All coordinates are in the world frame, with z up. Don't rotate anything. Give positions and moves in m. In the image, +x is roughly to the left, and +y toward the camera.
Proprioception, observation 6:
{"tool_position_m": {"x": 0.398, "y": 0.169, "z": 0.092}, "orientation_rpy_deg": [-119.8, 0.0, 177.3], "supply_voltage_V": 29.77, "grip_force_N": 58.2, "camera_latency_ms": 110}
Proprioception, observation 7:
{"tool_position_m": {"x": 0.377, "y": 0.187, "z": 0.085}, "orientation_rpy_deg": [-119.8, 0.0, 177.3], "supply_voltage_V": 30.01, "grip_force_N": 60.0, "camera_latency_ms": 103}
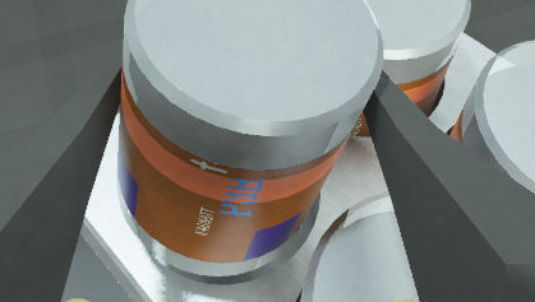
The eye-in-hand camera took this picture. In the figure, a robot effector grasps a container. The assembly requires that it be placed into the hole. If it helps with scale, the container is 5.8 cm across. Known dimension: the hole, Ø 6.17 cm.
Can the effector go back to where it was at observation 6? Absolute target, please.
{"x": 0.398, "y": 0.169, "z": 0.092}
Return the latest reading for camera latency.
103 ms
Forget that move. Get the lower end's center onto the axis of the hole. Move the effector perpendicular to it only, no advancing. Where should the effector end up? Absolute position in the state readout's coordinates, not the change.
{"x": 0.374, "y": 0.183, "z": 0.085}
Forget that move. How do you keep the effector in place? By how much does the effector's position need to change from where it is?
{"x": 0.000, "y": 0.000, "z": 0.000}
